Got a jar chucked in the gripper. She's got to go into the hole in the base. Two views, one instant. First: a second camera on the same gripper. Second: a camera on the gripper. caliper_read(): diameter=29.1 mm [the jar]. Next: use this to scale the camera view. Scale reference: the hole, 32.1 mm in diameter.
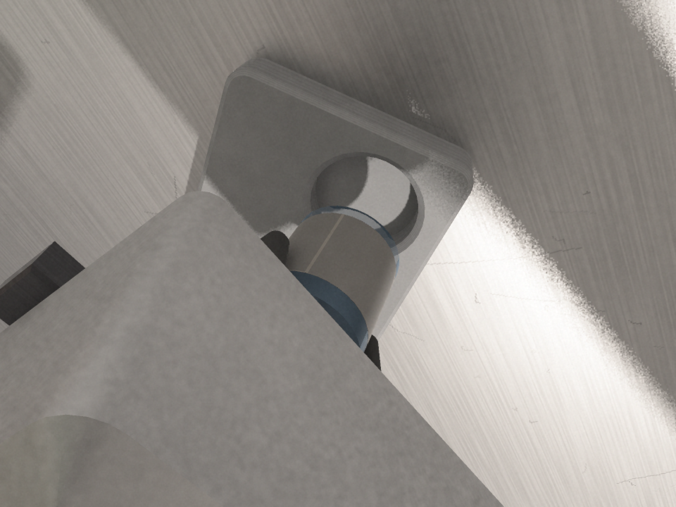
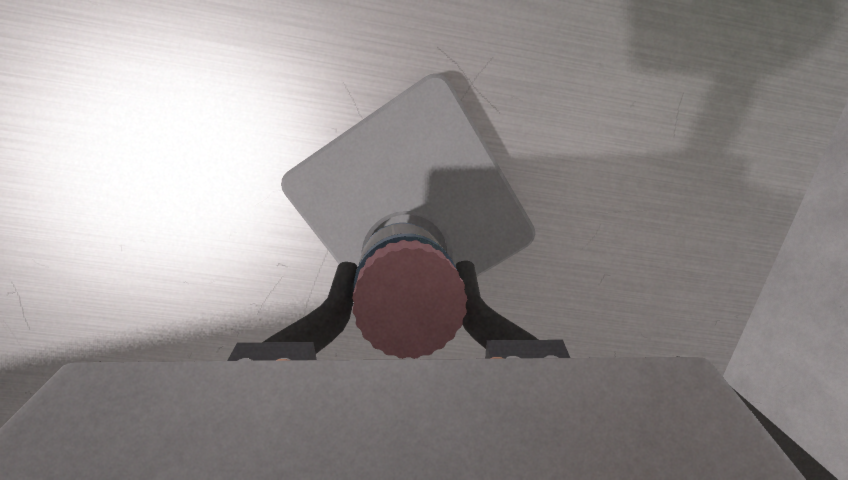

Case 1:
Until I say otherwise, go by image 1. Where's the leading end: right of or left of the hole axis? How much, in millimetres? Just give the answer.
left, 0.5 mm
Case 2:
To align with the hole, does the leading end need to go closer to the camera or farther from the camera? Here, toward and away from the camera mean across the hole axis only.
closer
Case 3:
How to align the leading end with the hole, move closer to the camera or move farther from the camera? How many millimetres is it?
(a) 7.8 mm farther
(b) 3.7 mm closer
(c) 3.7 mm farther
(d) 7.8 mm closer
b
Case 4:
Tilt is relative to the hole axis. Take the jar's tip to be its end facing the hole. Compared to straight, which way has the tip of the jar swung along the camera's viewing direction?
Toward the camera
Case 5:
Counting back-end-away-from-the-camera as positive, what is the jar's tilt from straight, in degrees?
6 degrees
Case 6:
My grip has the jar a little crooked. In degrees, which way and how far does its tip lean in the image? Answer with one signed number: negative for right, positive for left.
-8°
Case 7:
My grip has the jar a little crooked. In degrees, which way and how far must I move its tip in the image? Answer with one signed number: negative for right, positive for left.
8°
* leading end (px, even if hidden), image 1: (348, 248)
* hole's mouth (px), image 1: (362, 210)
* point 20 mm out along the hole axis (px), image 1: (351, 247)
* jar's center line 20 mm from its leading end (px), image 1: (322, 295)
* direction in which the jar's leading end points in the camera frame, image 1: [0.34, -0.57, 0.75]
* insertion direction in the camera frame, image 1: [0.18, -0.54, 0.82]
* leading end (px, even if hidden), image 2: (402, 262)
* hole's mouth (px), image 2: (407, 255)
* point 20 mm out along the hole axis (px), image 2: (408, 275)
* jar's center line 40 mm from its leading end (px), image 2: (408, 294)
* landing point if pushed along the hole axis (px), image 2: (402, 247)
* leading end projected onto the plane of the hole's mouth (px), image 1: (357, 220)
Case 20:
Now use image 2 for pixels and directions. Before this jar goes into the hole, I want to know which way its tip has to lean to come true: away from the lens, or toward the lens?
Toward the lens
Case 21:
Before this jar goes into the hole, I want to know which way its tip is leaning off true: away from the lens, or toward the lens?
Away from the lens
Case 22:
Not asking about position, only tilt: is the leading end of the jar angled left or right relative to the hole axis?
left
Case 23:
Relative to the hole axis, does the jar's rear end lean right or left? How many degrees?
right, 2°
